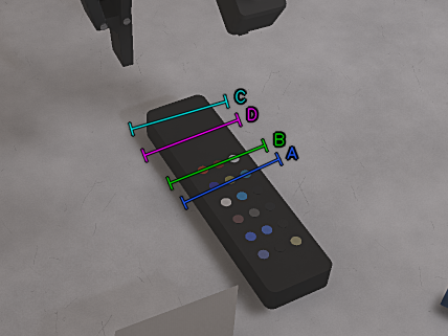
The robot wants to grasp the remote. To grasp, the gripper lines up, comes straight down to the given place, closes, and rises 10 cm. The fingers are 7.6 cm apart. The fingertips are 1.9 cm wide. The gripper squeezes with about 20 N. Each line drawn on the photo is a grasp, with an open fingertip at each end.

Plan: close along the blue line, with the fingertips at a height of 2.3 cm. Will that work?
No
